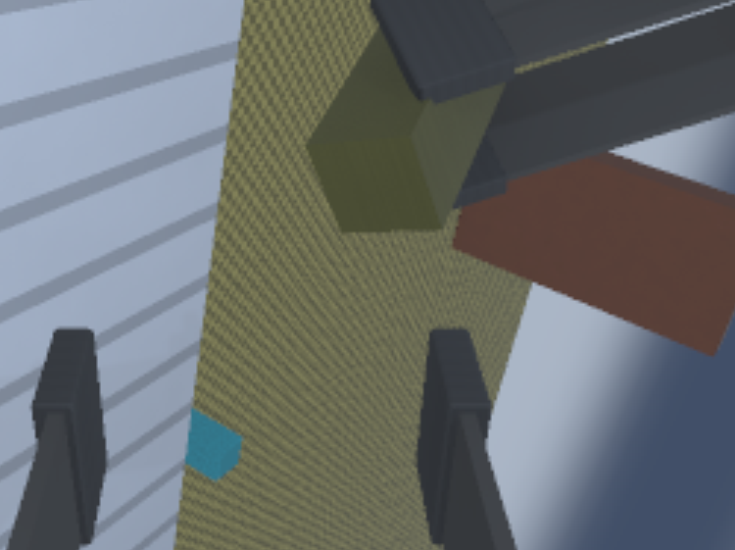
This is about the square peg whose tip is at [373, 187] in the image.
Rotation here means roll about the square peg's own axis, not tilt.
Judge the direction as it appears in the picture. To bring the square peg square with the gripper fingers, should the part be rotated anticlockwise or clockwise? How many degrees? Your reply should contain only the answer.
19° clockwise

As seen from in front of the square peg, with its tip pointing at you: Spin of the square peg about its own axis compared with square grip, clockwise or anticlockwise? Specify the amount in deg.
19° anticlockwise

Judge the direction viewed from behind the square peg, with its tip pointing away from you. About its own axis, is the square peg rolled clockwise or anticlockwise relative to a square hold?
clockwise
